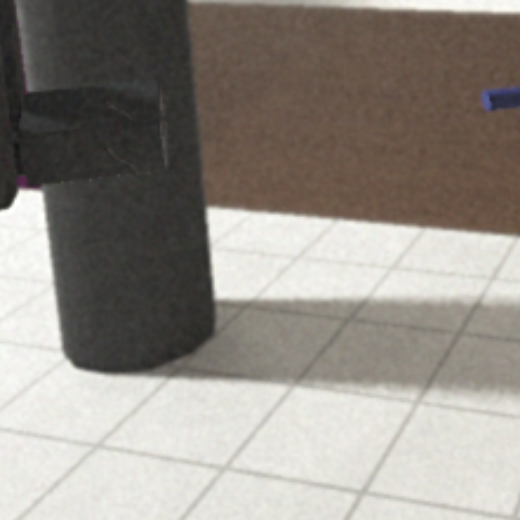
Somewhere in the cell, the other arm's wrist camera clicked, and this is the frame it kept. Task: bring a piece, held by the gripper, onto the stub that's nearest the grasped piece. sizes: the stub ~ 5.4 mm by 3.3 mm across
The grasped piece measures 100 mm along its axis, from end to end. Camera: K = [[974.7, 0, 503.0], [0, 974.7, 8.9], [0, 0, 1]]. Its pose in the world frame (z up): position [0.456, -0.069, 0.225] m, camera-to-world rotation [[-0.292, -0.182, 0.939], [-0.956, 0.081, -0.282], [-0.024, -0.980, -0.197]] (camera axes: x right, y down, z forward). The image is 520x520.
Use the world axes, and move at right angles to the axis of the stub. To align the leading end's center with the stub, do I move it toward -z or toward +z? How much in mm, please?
1.2 mm -z

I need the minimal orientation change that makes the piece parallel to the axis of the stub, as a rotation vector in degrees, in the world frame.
[0, 0, 0]

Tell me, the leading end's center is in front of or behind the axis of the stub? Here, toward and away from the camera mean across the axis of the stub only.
Behind

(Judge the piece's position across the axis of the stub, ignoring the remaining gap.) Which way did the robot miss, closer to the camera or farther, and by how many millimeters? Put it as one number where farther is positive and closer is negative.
+3.1 mm

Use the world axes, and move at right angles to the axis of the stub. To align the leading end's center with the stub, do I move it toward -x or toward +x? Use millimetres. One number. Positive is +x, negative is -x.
-3.6

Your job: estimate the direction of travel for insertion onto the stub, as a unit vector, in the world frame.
[0.00, -1.00, 0.00]

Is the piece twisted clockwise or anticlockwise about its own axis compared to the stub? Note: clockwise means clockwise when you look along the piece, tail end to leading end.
Clockwise

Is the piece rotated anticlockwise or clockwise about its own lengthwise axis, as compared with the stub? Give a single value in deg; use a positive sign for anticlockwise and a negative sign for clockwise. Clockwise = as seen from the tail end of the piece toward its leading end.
-21
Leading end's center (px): (162, 124)
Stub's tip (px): (486, 100)
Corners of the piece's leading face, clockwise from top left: (159, 77), (165, 126), (166, 172), (159, 122)
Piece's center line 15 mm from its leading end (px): (69, 134)
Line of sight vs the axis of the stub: 75°
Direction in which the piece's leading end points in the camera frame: [0.96, -0.08, 0.28]

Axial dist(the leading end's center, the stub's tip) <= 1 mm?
No
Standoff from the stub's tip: 57.4 mm
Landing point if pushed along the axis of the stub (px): (480, 89)
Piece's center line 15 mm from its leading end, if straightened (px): (69, 134)
